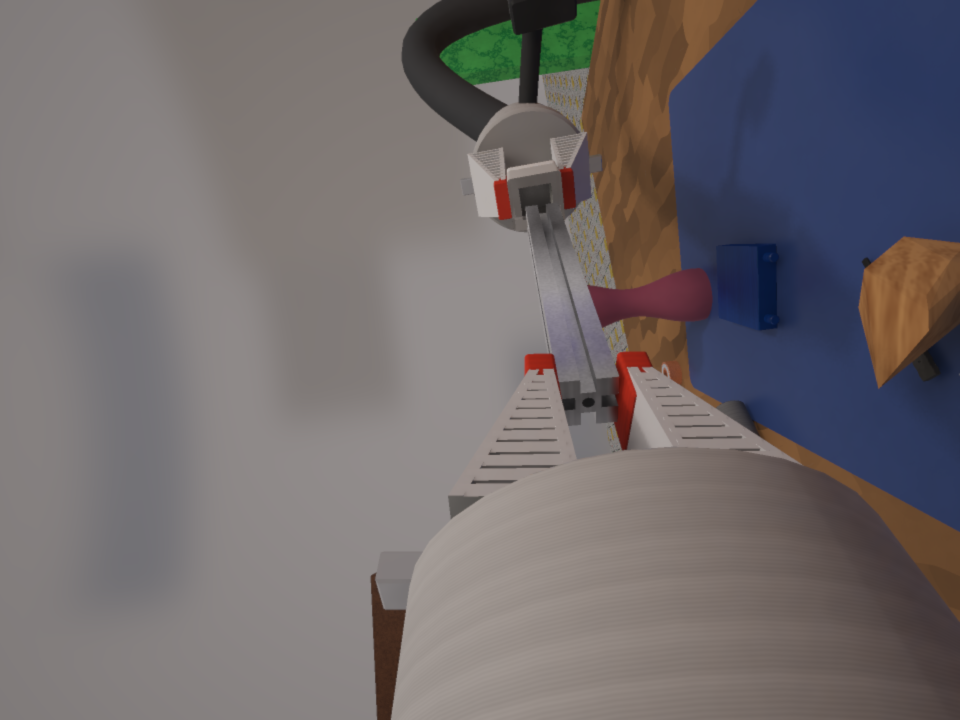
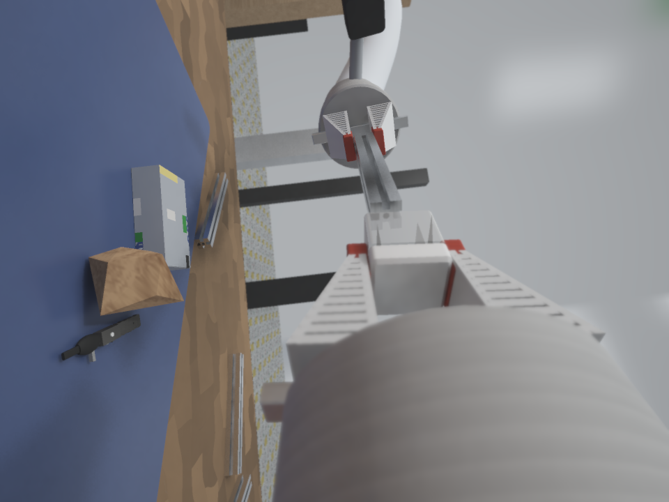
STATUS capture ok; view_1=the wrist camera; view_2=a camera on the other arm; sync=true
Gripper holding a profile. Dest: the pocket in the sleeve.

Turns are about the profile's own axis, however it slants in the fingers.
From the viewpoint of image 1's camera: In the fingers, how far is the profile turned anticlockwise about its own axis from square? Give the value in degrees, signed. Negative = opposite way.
5

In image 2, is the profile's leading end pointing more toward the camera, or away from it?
Toward
